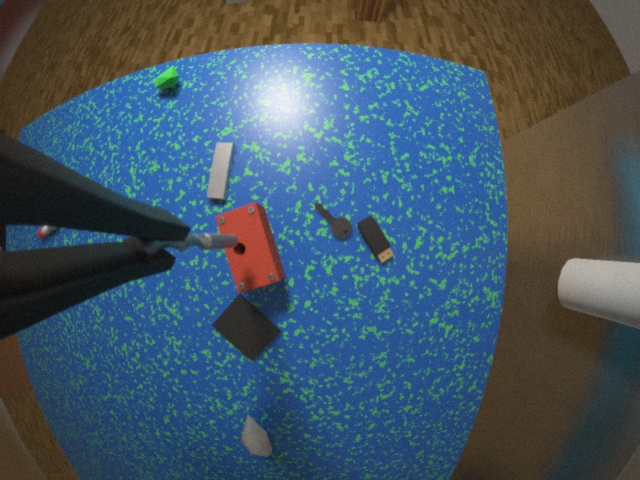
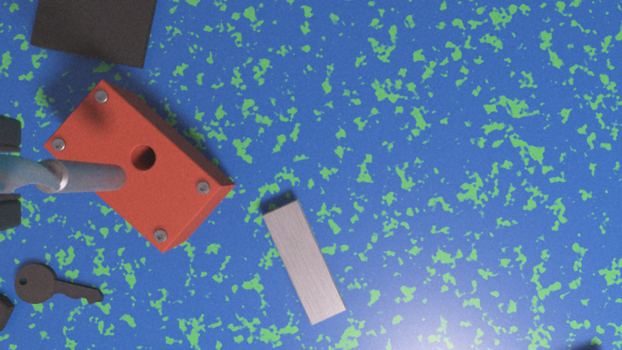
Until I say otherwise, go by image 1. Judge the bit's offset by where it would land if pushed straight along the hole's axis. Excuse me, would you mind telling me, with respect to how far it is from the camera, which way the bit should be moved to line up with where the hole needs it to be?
Farther from the camera
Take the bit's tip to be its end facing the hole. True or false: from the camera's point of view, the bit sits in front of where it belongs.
True
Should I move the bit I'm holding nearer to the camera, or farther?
I should move it farther.
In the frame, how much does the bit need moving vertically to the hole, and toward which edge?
7 mm, toward the bottom edge
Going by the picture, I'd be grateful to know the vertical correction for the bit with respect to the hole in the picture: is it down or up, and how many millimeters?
Down, 7 mm
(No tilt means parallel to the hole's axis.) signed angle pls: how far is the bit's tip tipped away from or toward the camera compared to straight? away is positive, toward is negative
-2.0°
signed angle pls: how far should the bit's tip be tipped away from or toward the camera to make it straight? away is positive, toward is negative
+2.0°
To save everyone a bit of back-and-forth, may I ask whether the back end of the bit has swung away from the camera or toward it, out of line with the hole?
Away
